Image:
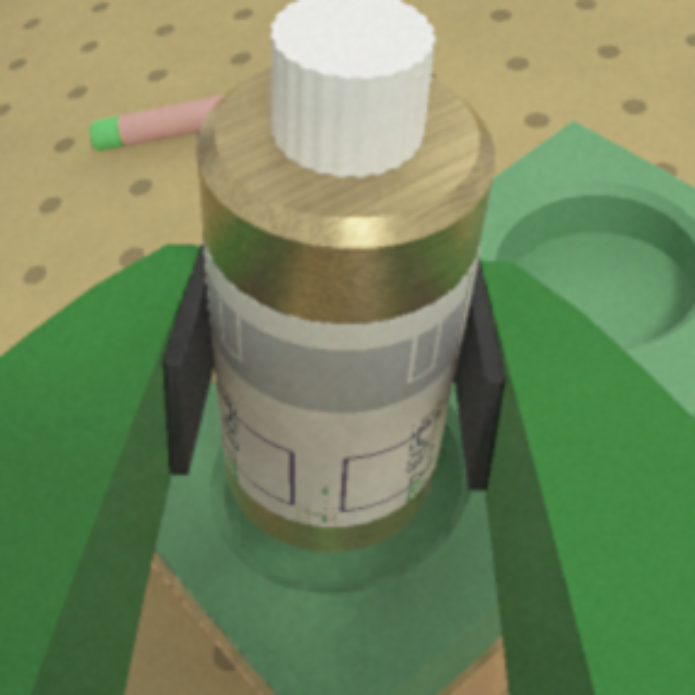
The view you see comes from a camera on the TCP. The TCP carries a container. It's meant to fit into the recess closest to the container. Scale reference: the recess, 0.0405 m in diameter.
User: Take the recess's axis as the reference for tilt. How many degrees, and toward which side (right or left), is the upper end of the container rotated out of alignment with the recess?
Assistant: 12° to the right
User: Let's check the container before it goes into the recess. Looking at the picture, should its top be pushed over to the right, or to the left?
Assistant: Left
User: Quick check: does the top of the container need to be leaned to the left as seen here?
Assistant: Yes.
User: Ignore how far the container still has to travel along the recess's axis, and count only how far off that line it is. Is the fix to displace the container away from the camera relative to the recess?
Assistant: Yes
